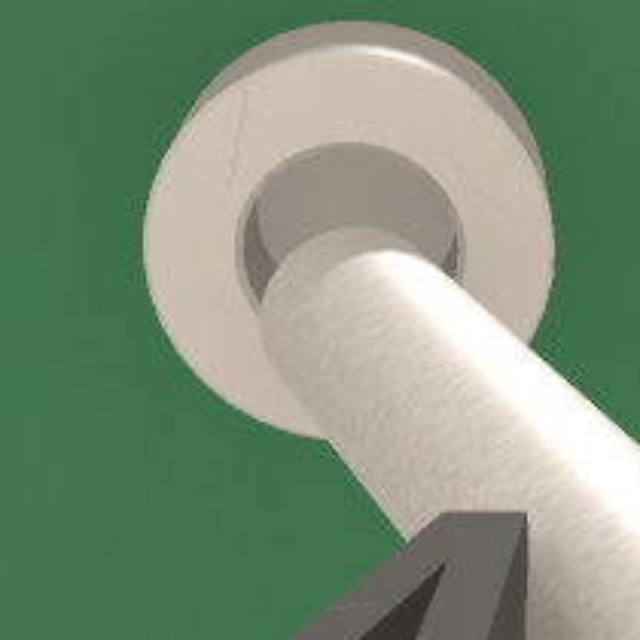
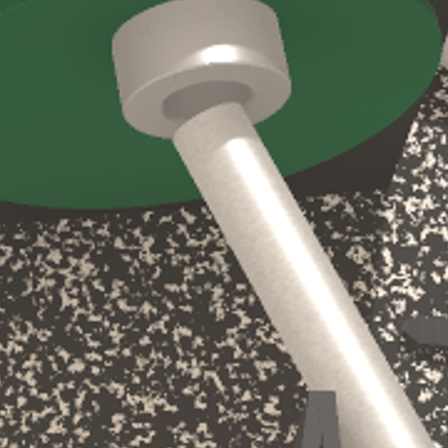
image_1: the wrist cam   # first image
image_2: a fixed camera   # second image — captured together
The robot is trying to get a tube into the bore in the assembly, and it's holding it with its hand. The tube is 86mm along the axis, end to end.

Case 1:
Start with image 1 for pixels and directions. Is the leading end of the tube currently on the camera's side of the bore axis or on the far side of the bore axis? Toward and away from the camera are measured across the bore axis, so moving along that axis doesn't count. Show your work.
Image 1: tip at (352, 316), bore at (350, 253)
Image 2: tip at (207, 124), bore at (207, 102)
Let g be the gap along the axis, d the offset away from image 1's camera, and s the offset to the right in image 1
s ≈ 0.9 mm
In image 1 it looks 4.8 mm out along the axis: 0.28 g + 0.96 d - 0.01 s = 4.8
In image 2 it looks 4.0 mm out along the axis: 0.91 g + 0.39 d + 0.16 s = 4.0
Solving: g = 2.4 mm, d = 4.3 mm
Answer: Far side

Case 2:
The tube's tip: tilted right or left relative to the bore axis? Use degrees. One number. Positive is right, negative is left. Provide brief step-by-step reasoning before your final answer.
Tip at (352, 316)
50 mm back along its center line: (586, 565)
If it were straight, that would be at (311, 584)
The difference has a component of 270.5 px right
At about 17.78 px/mm, that's 270.5 / 17.78 = 15.2 mm
Its back end leans asin(15.2 / 50) = 18° that way, so its tip points left
Answer: -18

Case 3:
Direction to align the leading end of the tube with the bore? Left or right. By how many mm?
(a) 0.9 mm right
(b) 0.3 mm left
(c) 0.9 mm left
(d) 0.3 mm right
c
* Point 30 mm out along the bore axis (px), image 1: (329, 379)
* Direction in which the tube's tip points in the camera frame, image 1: [-0.41, -0.28, 0.86]
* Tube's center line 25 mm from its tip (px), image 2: (271, 239)
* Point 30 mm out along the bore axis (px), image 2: (236, 252)
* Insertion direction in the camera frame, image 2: [-0.09, -0.84, 0.54]
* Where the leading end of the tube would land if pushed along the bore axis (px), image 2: (205, 112)
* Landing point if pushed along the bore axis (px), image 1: (353, 307)

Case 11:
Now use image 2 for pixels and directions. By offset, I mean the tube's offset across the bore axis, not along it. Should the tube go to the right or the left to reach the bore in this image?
The right

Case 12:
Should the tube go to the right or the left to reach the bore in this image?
The right
